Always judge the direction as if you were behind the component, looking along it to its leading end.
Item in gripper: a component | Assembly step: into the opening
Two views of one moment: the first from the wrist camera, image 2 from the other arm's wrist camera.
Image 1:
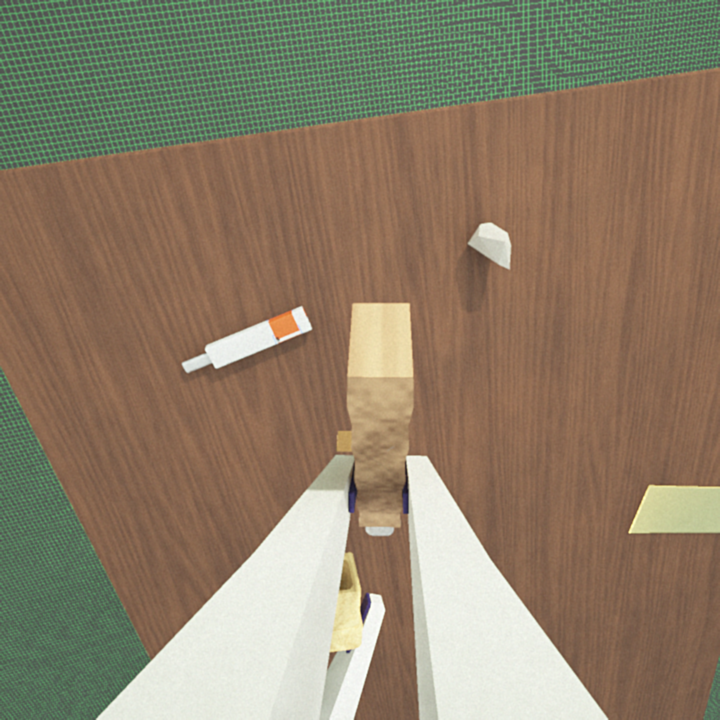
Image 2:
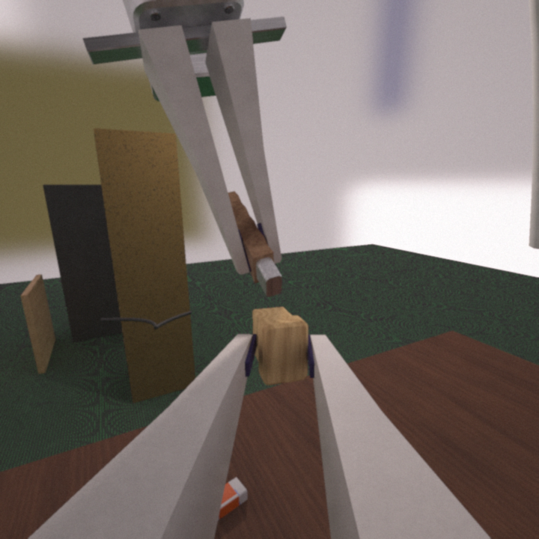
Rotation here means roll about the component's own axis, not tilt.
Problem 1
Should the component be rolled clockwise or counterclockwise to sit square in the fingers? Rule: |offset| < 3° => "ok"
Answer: ok
